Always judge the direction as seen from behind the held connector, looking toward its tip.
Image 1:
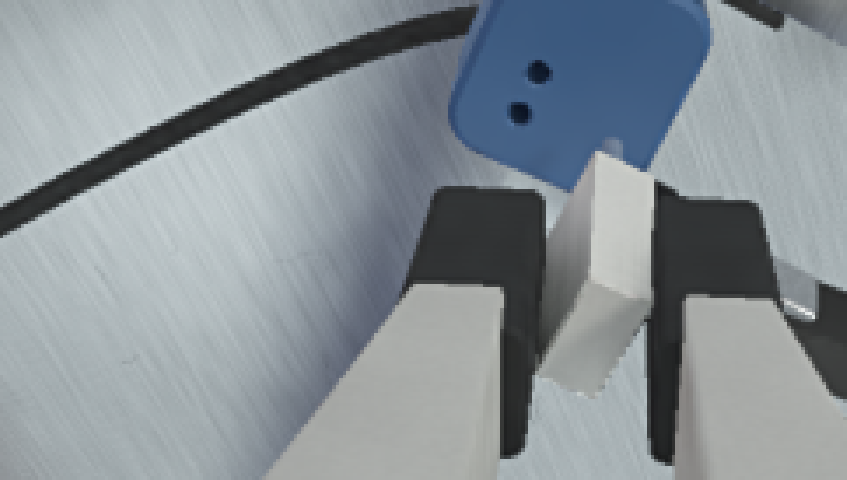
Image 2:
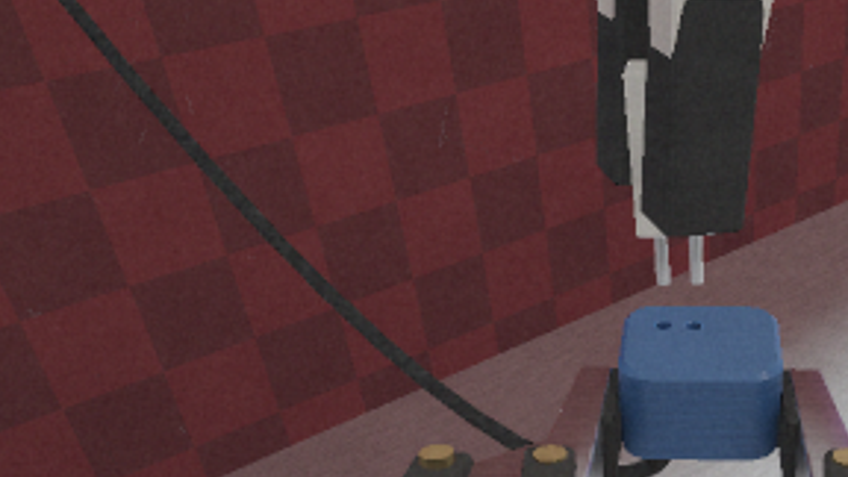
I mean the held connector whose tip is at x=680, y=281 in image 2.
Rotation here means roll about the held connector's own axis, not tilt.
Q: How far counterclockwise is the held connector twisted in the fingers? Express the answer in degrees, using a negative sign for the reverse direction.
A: -25
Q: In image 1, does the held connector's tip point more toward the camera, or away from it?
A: Away
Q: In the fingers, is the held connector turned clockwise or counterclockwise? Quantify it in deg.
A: 25 degrees clockwise
